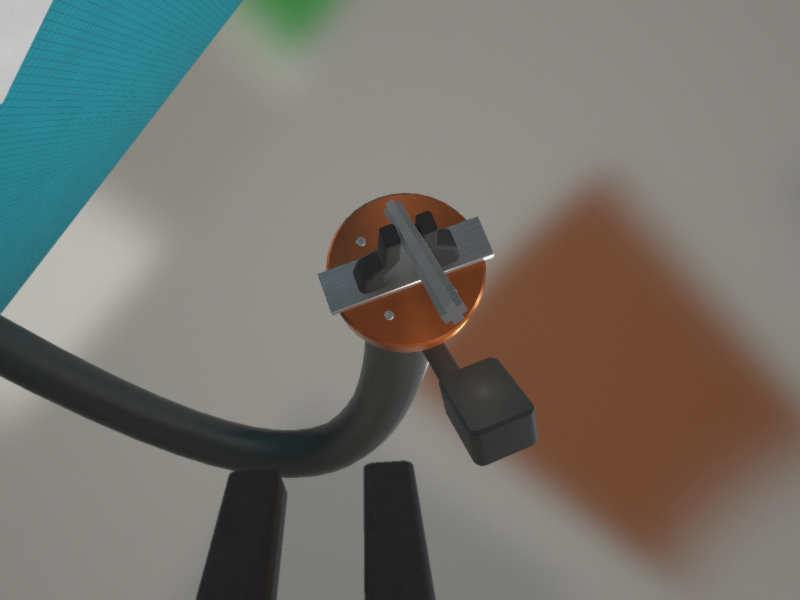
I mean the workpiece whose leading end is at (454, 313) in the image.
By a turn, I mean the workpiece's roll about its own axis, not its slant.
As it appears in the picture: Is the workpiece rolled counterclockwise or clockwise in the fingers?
counterclockwise

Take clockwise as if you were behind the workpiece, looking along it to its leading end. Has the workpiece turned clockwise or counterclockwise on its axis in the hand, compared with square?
clockwise

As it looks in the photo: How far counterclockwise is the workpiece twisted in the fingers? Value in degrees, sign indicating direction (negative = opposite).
16
